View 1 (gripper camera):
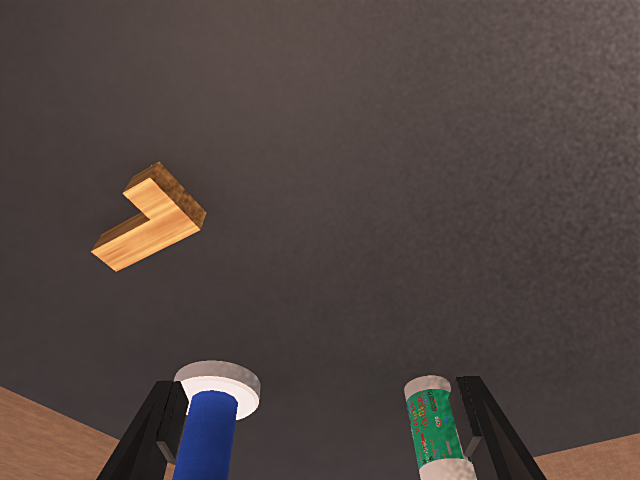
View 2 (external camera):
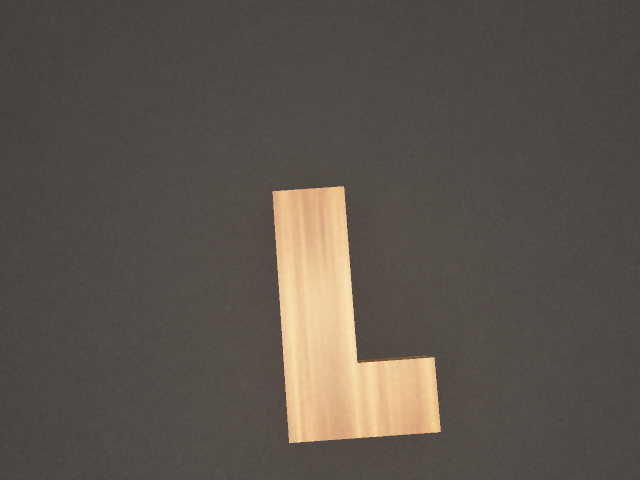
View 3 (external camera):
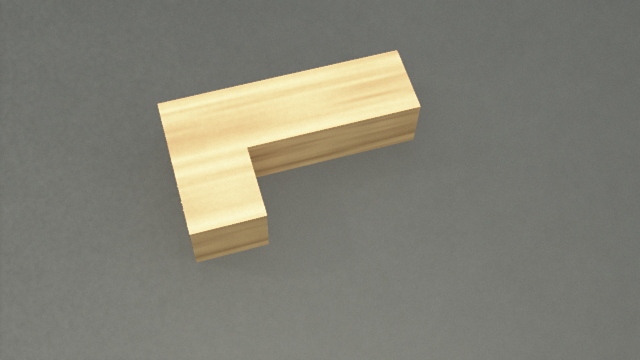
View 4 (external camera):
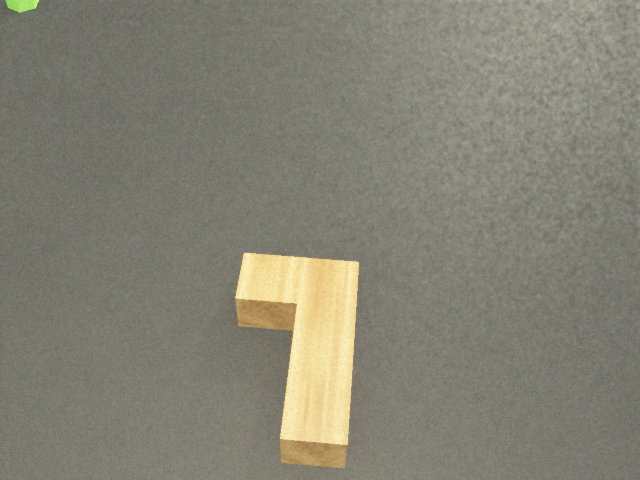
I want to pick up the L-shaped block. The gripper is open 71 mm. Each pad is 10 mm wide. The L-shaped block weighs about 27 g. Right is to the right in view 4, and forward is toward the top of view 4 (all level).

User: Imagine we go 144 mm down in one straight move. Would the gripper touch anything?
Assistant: No
